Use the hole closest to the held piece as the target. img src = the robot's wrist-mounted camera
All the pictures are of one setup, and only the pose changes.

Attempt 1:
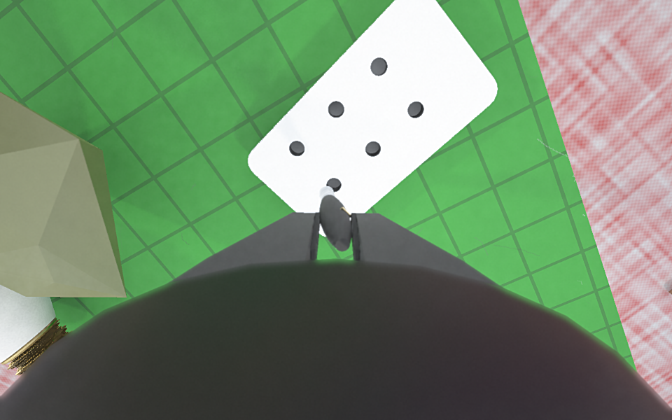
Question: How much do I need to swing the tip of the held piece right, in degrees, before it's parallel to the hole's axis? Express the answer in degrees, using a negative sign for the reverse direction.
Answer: 7.7
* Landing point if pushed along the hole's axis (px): [327, 179]
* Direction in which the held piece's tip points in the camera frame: [-0.13, -0.40, 0.91]
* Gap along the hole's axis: 15 mm

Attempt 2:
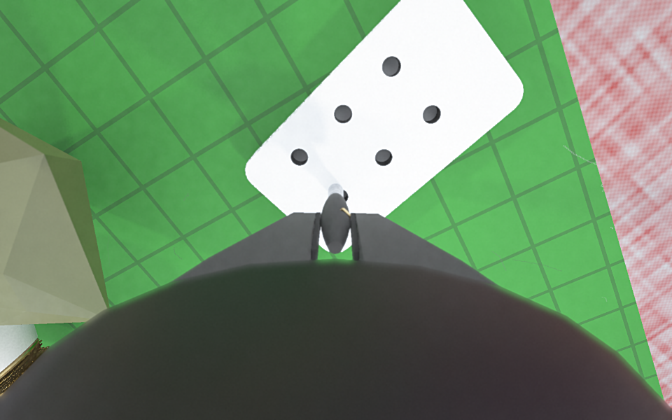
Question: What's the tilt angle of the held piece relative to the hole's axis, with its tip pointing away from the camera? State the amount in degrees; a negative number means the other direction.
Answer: -2.0
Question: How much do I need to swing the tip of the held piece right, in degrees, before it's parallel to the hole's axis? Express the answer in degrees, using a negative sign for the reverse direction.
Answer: 0.1
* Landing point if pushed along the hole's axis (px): [335, 189]
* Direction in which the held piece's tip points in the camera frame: [0.01, -0.44, 0.90]
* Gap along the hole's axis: 0 mm

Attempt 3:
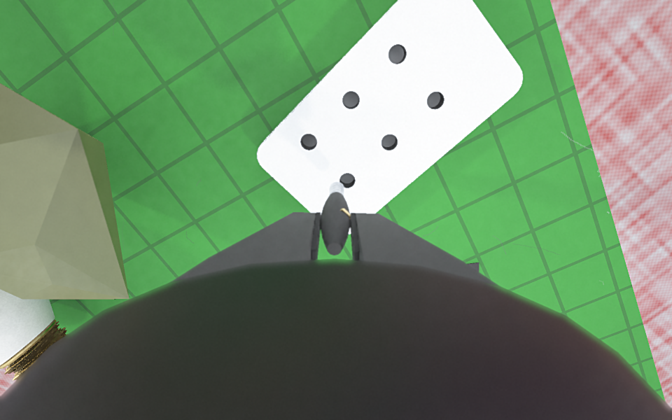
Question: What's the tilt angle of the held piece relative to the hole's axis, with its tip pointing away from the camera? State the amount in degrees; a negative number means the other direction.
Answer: -3.8
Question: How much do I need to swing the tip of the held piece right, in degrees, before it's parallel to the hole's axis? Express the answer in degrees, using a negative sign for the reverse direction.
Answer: -0.9
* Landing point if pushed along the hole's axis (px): [336, 180]
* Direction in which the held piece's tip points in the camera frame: [0.02, -0.47, 0.88]
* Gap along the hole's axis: 9 mm

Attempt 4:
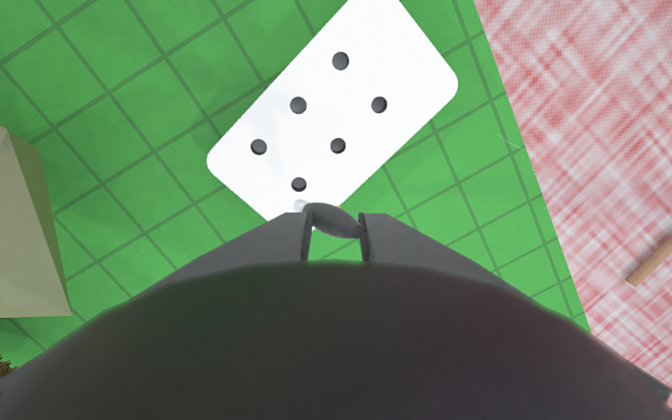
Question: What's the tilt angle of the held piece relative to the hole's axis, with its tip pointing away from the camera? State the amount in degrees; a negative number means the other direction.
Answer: 8.4
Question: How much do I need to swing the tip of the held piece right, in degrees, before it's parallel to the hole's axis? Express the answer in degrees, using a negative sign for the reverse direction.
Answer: 22.0
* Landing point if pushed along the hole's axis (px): [299, 195]
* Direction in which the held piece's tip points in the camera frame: [-0.46, -0.20, 0.87]
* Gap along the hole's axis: 13 mm

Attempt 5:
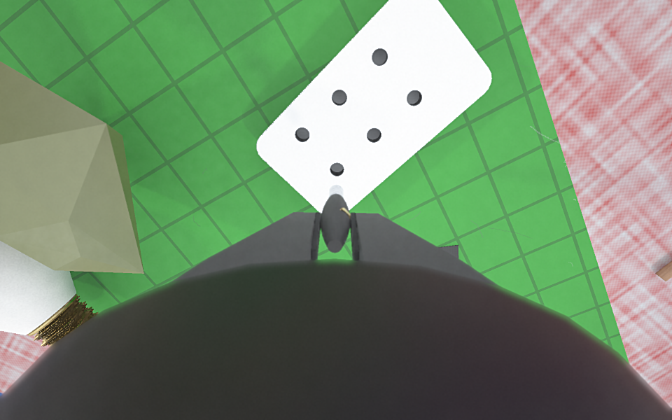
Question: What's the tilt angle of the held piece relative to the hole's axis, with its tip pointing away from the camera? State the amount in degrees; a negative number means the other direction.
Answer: 0.0
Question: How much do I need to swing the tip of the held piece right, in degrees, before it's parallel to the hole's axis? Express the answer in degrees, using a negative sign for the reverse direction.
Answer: 0.1
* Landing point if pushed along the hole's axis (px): [337, 169]
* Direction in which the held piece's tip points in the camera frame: [0.01, -0.42, 0.91]
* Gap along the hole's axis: 27 mm

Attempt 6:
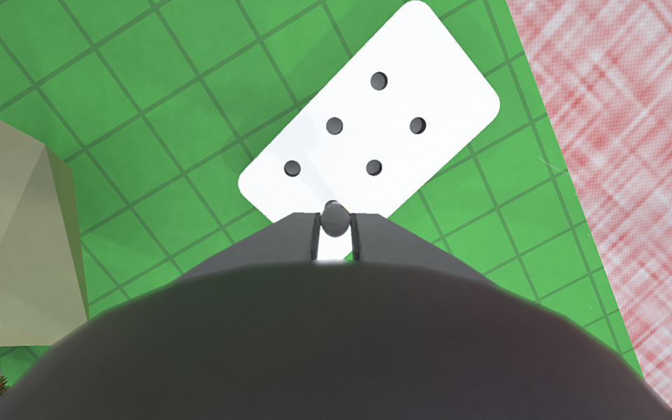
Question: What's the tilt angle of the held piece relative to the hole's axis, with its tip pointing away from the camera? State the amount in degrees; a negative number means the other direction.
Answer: 8.6
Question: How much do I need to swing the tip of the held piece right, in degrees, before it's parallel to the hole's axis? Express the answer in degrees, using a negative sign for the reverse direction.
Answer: -2.5
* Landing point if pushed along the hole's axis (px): [335, 207]
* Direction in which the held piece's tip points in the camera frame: [0.01, -0.16, 0.99]
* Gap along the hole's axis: 1 mm
